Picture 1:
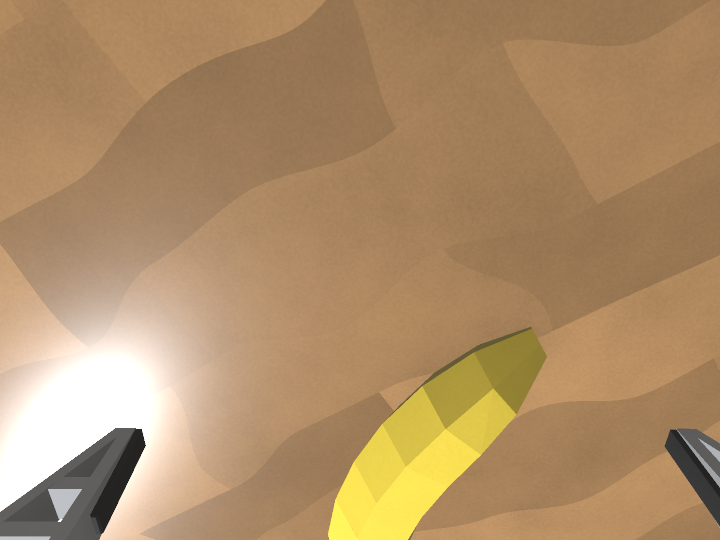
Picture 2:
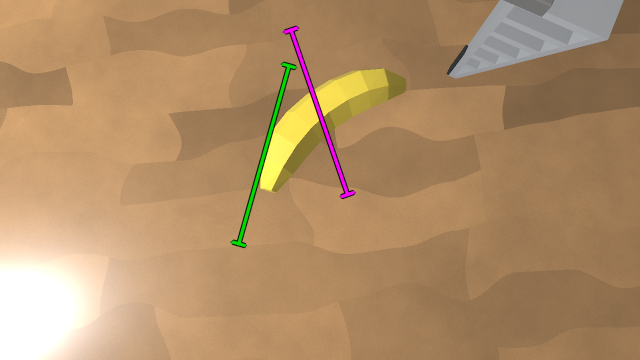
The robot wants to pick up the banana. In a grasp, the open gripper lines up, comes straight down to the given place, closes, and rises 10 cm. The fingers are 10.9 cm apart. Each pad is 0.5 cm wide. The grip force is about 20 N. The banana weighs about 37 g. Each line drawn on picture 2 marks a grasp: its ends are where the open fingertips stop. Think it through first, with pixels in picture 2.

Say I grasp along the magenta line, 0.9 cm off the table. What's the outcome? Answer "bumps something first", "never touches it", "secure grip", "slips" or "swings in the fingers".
Open fingertips: (291, 30) and (347, 194)
Way in: clear.
The fingers overlap it by 1.5 cm from their tips.
Width at the pads: 2.9 cm
Once gripped, the pads press on it about 20° from head-on.
Weight: about 37 g
Center of mass: (325, 116), 0.5 cm horizontally from the middle of where it's gripped
The pads can hold that.
Answer: secure grip
